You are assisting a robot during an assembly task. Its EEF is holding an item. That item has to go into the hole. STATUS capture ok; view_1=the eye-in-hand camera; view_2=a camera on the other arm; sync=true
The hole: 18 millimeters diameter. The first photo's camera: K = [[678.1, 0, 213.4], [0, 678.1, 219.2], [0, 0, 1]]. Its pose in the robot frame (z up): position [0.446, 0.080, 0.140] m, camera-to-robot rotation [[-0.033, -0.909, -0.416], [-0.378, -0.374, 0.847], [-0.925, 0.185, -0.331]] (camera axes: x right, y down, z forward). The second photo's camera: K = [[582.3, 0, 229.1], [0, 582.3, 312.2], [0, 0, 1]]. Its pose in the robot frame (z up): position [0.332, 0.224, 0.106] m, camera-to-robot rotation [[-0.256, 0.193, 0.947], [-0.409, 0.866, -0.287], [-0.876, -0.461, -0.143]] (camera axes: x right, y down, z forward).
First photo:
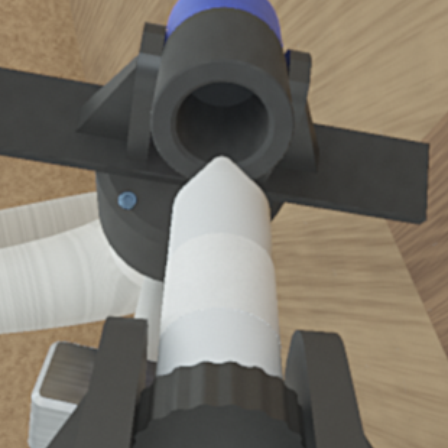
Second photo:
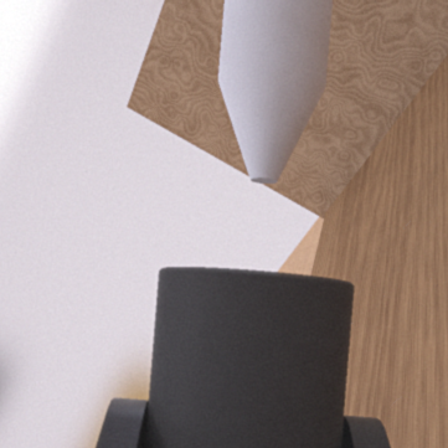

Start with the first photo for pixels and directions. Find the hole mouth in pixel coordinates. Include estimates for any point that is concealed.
(222, 127)
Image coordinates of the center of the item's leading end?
(221, 166)
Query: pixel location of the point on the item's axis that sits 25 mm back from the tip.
(220, 260)
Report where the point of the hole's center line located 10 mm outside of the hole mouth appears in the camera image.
(222, 155)
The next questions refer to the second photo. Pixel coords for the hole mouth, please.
(256, 276)
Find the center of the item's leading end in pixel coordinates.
(263, 180)
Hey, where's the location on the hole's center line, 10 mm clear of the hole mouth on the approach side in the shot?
(261, 205)
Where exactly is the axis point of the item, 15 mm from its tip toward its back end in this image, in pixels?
(272, 74)
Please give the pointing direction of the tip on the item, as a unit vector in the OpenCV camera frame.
[-0.08, 1.00, 0.01]
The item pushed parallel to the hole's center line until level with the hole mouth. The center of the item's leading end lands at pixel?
(256, 276)
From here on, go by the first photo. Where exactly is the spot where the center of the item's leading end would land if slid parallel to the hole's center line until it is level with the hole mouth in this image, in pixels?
(222, 127)
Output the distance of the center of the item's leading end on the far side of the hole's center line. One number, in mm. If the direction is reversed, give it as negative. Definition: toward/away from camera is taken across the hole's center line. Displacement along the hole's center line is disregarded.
0
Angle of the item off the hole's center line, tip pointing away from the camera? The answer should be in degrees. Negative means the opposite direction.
0.0
